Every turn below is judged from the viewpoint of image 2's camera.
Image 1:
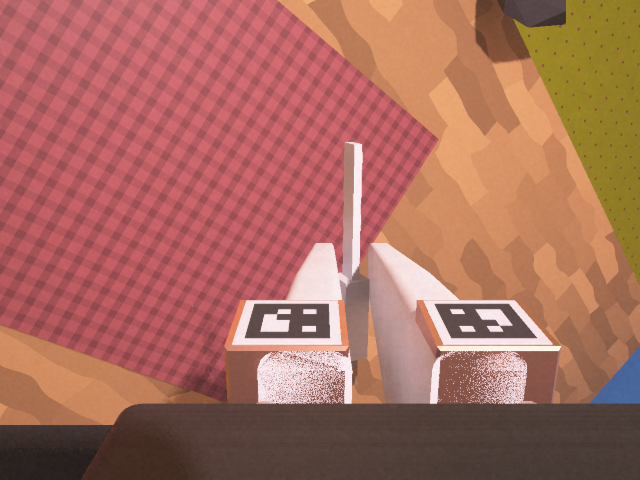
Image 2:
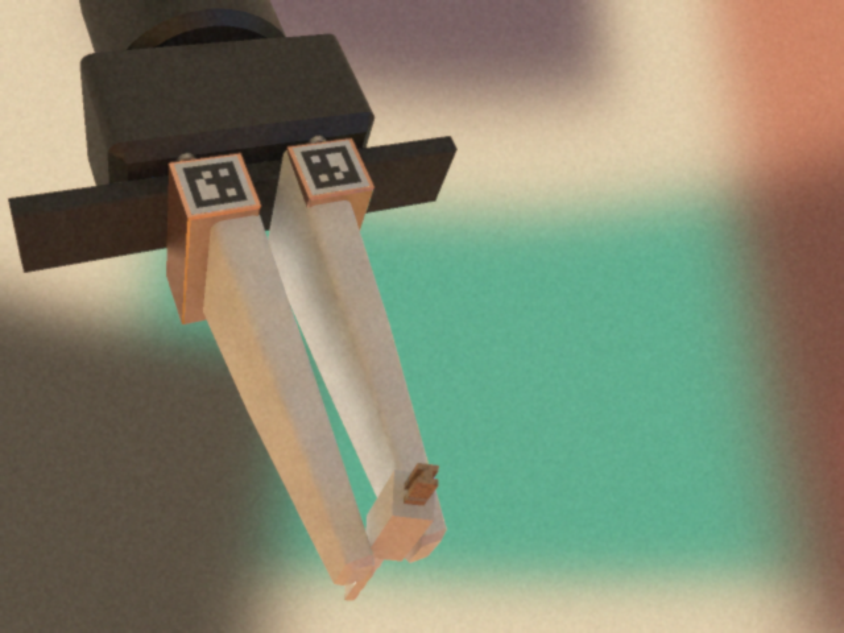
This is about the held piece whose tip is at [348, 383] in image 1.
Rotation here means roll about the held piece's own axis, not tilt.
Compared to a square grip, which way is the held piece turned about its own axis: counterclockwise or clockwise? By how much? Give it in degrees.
25° clockwise
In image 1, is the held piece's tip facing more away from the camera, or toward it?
away
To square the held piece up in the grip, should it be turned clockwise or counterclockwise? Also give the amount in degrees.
25° counterclockwise
